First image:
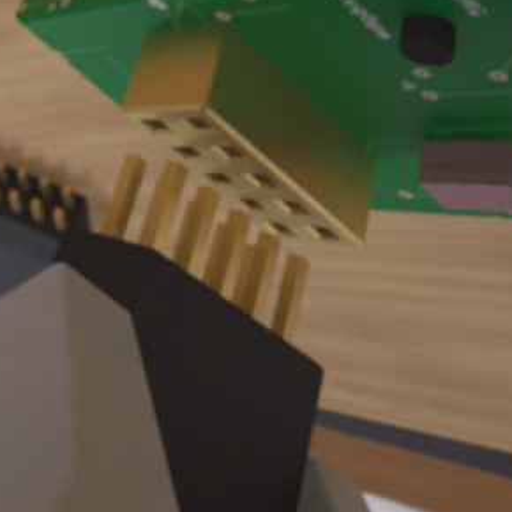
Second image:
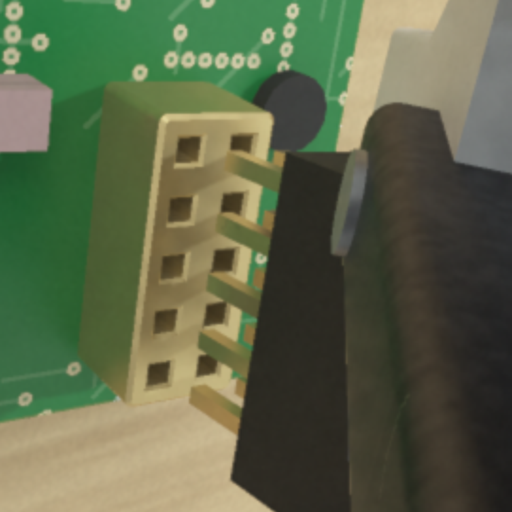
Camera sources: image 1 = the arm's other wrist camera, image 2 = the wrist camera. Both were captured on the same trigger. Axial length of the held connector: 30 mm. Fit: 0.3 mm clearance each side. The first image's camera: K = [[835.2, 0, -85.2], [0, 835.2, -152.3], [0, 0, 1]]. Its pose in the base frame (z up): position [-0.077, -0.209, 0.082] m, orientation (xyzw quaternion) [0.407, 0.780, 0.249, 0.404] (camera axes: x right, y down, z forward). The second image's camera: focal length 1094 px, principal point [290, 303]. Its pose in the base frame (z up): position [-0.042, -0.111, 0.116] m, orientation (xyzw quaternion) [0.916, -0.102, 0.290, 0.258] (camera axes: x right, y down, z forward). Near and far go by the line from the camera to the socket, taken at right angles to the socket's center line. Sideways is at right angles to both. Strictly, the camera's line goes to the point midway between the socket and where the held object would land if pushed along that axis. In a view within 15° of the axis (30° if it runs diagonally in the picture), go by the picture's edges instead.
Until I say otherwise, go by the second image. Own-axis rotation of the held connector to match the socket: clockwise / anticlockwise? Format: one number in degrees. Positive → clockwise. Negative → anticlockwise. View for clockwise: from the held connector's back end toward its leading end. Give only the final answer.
-3
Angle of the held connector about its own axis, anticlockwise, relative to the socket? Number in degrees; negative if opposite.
-3
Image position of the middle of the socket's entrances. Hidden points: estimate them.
[200, 265]
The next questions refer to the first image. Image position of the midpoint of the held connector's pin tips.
[219, 208]
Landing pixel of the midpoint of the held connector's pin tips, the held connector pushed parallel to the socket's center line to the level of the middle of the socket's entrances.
[226, 179]
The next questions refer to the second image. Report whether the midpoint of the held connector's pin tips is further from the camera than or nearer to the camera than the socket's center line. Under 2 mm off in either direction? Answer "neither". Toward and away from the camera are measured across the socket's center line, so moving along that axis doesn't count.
neither
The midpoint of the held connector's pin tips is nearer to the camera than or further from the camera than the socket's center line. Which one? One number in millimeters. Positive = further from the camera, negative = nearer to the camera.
+1.5
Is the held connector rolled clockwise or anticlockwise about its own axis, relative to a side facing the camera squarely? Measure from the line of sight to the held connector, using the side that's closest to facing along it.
Anticlockwise
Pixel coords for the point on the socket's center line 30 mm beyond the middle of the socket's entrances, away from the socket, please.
[440, 443]
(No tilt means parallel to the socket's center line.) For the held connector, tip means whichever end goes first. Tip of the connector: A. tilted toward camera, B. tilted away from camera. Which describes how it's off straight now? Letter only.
A
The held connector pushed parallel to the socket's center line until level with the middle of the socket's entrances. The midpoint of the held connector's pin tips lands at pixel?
[217, 263]
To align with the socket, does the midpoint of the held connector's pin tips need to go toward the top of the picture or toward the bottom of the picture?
Down
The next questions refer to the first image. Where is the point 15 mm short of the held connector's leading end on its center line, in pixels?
[176, 364]
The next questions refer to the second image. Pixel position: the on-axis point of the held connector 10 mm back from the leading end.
[319, 321]
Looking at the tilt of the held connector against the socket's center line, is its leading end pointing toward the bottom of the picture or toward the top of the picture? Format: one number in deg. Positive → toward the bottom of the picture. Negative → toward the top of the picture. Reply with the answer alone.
+6
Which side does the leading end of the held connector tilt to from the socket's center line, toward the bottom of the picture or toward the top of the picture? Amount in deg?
6° down
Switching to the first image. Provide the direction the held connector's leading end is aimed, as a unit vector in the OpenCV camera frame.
[0.43, -0.78, 0.46]
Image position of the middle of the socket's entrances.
[240, 180]
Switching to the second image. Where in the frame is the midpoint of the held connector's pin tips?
[237, 278]
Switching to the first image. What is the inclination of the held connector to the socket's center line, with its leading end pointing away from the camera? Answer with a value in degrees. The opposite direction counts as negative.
-6
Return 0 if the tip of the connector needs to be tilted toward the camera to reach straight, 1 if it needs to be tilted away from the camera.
1
